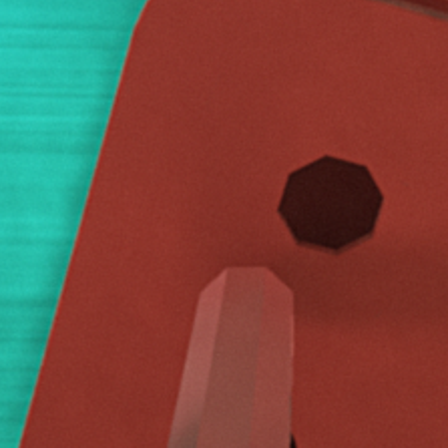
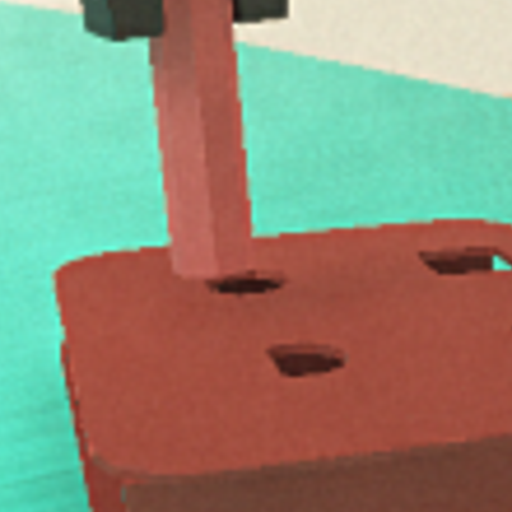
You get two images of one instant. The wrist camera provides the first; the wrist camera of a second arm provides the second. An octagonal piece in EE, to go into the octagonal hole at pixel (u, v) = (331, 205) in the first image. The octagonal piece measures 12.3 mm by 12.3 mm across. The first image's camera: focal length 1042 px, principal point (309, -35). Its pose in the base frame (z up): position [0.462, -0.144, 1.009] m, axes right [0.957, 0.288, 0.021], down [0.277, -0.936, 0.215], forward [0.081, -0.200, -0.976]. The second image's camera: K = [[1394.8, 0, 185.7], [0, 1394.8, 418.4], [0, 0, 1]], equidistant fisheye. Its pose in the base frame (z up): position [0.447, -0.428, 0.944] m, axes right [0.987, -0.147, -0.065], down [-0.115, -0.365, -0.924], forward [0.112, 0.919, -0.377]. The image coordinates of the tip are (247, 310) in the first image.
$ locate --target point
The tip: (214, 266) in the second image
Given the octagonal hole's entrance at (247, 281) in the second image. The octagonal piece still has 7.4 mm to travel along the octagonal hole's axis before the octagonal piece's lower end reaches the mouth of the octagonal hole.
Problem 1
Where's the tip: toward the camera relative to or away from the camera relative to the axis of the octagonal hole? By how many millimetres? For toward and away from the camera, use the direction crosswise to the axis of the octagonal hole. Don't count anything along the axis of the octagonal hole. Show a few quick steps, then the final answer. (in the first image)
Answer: The first image: tip at (247, 310), octagonal hole at (331, 205)
The second image: tip at (214, 266), octagonal hole at (247, 281)
Let g be the gap along the axis, d the offset away from the first image's camera, and s the offset to the right in the first image
s ≈ -11.4 mm
In the first image it looks 12.5 mm out along the axis: 0.43 g + 0.9 d + 0.08 s = 12.5
In the second image it looks 2.7 mm out along the axis: 0.96 g - 0.26 d + 0.13 s = 2.7
Solving: g = 7.4 mm, d = 11.4 mm
=> Away, 11.4 mm
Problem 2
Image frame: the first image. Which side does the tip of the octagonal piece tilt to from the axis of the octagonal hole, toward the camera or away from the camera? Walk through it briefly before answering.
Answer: Tip at (247, 310)
20 mm back along its center line: (236, 399)
If it were straight, that would be at (240, 404)
The difference has a component of 5.2 px toward the camera
At about 7.77 px/mm, that's 5.2 / 7.77 = 0.7 mm
Its rear end leans asin(0.7 / 20) = 2° that way, so its tip points away from the camera
=> Away
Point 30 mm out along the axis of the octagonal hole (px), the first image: (342, 326)
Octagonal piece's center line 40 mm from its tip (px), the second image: (188, 15)
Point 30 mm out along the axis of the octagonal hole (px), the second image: (237, 108)
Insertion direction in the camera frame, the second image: [0.07, 0.92, 0.38]
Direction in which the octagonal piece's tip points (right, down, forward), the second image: [0.10, 0.93, 0.36]
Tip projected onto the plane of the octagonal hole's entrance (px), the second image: (217, 310)
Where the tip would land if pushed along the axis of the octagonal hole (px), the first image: (249, 282)
